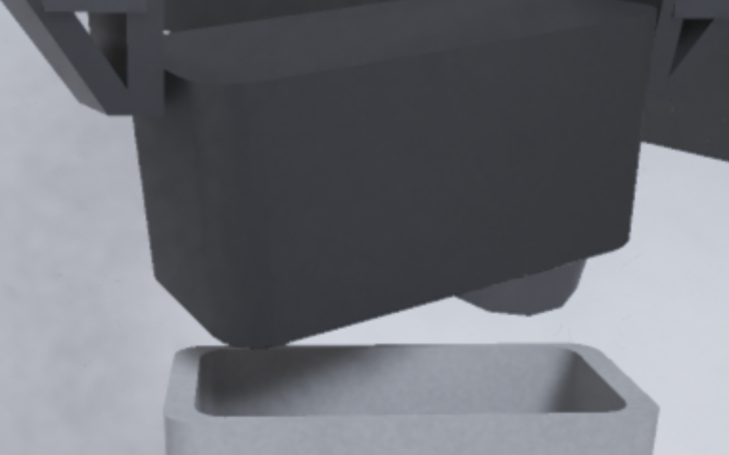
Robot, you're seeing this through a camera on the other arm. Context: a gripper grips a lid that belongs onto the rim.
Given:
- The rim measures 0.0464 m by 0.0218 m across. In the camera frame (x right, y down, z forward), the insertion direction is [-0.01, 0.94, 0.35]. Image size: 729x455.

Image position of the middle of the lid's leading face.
[394, 255]
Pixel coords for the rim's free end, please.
[401, 378]
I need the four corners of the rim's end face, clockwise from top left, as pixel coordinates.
[175, 345], [592, 342], [671, 417], [160, 423]
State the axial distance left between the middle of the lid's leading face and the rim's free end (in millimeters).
9.1
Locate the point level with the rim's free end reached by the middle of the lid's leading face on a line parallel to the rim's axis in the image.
[390, 333]
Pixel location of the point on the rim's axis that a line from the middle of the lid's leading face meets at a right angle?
[405, 290]
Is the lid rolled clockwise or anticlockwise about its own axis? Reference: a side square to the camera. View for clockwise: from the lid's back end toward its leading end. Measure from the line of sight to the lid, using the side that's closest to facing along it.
anticlockwise
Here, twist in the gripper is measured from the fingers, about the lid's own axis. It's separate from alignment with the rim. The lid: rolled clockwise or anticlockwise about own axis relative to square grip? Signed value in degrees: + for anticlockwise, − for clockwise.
5
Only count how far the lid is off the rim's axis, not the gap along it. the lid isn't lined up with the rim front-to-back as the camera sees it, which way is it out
back, away from the camera
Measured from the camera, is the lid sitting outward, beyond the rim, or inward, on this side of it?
Outward
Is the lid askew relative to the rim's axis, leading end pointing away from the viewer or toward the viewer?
away
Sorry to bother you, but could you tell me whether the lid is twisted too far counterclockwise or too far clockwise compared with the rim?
Counterclockwise
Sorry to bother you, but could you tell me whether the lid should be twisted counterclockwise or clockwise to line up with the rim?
Clockwise
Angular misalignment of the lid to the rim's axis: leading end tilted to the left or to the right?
right
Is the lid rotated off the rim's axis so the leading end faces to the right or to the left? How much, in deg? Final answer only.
3° right
